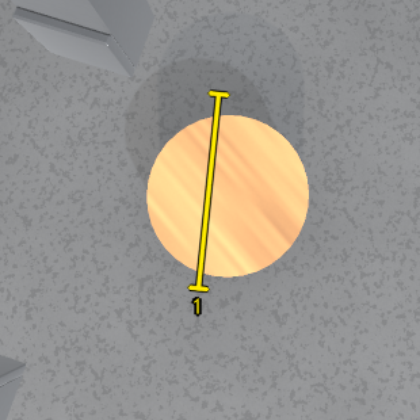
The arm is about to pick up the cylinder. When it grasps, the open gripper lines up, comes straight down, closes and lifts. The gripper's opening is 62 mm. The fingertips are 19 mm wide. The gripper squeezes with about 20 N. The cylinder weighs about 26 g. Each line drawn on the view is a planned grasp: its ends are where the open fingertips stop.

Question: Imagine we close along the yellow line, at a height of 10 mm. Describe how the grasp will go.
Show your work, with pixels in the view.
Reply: Open fingertips: (198, 288) and (218, 94)
Way in: clear.
The fingers overlap it by 15 mm from their tips.
Width at the pads: 46 mm
Once gripped, the pads press on it head-on.
Weight: about 26 g
Center of mass: (230, 197), 7 mm horizontally from the middle of where it's gripped
The pads can hold that.
Answer: It's held firmly, and lifts cleanly.
